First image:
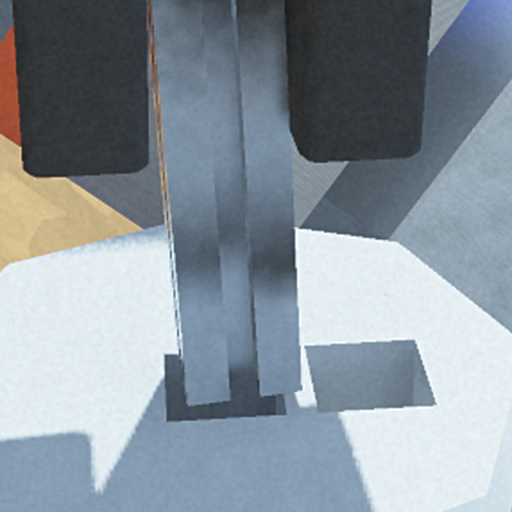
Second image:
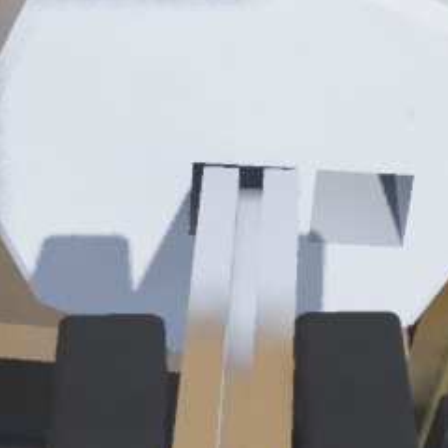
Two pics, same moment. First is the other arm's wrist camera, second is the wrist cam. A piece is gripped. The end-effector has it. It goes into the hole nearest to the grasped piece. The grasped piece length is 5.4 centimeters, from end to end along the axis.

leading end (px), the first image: [237, 365]
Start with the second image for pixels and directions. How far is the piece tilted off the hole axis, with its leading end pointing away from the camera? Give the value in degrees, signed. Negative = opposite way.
-1
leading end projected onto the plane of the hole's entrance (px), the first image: [237, 376]
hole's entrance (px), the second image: [238, 202]
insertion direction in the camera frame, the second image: [0.03, -0.56, 0.83]
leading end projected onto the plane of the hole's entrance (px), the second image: [251, 196]
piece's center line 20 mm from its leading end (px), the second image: [242, 345]
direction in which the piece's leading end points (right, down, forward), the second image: [0.07, -0.57, 0.82]
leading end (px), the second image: [251, 204]
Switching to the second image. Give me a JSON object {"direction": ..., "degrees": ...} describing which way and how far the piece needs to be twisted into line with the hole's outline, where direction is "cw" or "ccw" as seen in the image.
{"direction": "cw", "degrees": 4}
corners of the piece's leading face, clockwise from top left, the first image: [175, 340], [282, 327], [302, 391], [187, 406]
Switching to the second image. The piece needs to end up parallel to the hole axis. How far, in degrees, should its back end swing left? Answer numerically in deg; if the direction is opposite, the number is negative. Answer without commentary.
-2
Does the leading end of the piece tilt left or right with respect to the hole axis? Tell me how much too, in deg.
2° right
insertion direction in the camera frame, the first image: [0.03, 0.90, 0.43]
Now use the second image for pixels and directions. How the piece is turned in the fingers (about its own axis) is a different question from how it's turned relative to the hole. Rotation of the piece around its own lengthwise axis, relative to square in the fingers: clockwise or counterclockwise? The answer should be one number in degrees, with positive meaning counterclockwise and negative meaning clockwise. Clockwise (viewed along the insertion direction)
0
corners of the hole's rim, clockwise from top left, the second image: [192, 162], [290, 167], [283, 240], [188, 235]
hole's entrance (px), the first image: [223, 383]
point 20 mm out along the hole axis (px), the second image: [235, 340]
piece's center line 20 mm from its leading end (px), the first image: [223, 167]
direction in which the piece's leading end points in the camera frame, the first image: [0.07, 0.89, 0.45]
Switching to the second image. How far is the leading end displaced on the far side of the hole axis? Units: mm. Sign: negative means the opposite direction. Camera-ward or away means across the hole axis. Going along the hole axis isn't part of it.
-1
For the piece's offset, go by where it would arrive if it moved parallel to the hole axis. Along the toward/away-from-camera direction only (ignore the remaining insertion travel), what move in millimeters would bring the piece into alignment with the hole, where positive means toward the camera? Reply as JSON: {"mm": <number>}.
{"mm": -1}
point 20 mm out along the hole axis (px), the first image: [216, 184]
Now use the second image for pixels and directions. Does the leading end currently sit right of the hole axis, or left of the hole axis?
right
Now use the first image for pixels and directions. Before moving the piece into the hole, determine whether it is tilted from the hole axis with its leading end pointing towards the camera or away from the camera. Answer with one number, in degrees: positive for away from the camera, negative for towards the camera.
+1
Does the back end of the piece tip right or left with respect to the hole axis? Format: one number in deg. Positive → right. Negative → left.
-2
